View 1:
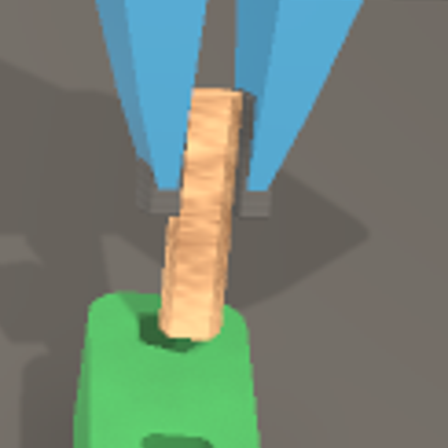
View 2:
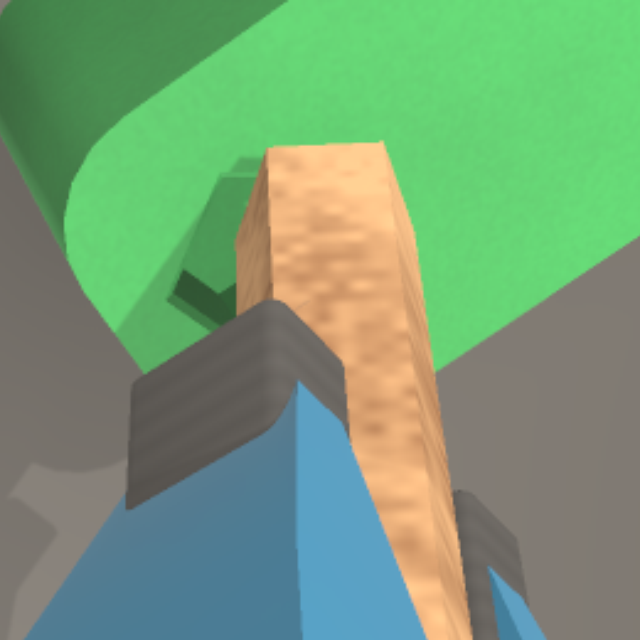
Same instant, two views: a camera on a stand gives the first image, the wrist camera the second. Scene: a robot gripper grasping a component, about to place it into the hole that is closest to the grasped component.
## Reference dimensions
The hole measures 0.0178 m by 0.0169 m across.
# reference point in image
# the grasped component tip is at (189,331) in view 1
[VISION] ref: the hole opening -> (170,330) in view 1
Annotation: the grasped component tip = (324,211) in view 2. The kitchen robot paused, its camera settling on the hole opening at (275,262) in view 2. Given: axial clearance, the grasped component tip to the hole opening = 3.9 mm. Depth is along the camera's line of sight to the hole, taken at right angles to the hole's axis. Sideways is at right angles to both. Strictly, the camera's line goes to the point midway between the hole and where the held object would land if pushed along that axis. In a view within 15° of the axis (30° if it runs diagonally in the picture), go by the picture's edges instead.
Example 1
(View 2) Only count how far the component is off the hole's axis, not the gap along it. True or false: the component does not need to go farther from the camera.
False
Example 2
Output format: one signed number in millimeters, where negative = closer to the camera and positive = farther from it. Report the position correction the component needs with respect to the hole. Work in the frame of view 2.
3.1
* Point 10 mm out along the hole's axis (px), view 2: (315,315)
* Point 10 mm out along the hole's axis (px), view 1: (176,297)
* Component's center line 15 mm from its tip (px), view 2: (334,329)
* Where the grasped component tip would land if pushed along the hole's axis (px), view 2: (308,192)
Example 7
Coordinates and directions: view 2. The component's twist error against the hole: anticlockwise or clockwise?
The twist error is anticlockwise.
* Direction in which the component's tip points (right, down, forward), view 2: [-0.01, -0.77, 0.64]
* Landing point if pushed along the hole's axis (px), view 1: (187,344)
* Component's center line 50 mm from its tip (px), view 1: (208,130)
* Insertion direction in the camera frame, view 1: [-0.06, 0.80, 0.60]
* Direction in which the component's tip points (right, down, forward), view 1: [-0.06, 0.96, 0.28]
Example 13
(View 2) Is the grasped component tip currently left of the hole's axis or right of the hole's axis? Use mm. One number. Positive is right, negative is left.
5.9
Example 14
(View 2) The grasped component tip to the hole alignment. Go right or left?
Left
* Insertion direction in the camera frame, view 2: [-0.31, -0.60, 0.74]
